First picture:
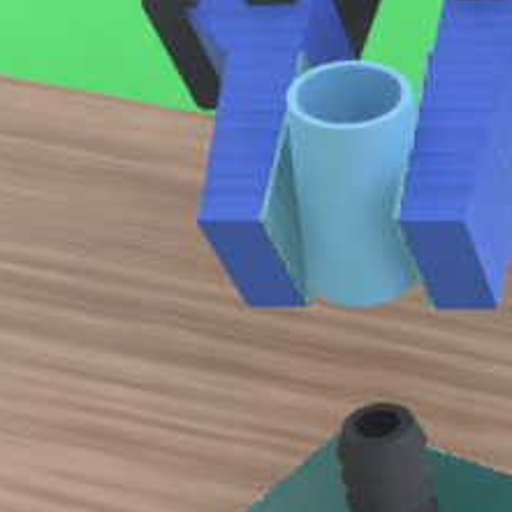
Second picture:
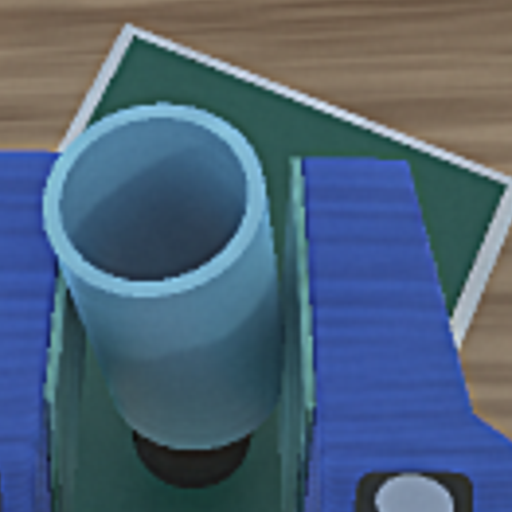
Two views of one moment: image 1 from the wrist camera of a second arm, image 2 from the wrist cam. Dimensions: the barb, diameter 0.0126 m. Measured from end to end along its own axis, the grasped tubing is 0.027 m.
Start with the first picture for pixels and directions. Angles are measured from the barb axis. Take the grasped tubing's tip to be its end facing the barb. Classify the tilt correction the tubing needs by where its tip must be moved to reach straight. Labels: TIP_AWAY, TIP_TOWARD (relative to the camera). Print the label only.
TIP_TOWARD
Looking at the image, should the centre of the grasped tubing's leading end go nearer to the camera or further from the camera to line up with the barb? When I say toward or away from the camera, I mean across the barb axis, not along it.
nearer
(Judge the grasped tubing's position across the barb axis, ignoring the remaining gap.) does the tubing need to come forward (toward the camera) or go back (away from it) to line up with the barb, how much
forward, 5 mm
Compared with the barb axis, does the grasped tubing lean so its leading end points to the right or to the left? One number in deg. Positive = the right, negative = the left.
-5
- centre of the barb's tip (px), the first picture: [377, 423]
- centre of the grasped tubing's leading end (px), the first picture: [362, 271]
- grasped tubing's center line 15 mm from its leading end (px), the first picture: [355, 177]
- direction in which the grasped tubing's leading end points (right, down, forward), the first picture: [0.01, 0.76, 0.65]
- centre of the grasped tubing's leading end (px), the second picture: [197, 366]
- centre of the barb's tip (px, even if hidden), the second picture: [194, 385]
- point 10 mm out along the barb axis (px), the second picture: [196, 350]
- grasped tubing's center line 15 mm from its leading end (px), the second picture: [175, 282]
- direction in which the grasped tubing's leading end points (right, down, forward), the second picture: [0.13, 0.45, 0.88]
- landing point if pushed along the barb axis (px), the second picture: [193, 437]
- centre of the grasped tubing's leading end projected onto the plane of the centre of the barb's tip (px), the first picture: [387, 401]
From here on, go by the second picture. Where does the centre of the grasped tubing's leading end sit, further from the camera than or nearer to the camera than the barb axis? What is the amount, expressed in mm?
5 mm nearer
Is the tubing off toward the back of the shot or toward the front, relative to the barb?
Toward the front
